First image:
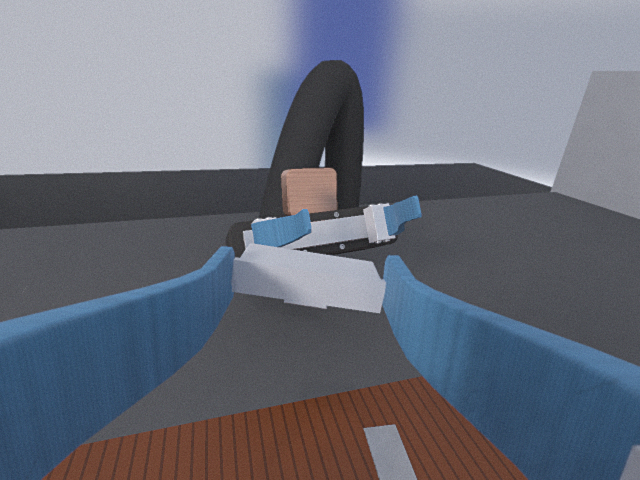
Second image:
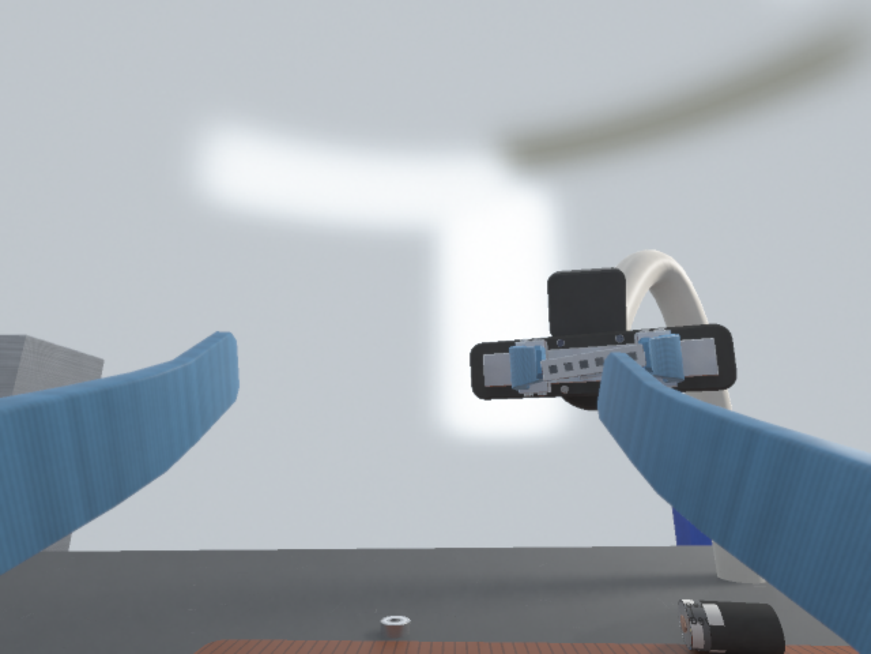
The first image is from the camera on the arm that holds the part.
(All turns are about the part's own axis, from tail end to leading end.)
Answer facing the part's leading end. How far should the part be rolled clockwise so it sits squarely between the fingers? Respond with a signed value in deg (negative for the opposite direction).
6

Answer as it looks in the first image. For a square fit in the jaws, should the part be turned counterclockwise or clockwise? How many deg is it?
counterclockwise, 6°

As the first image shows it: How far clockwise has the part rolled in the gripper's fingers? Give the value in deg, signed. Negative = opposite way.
6
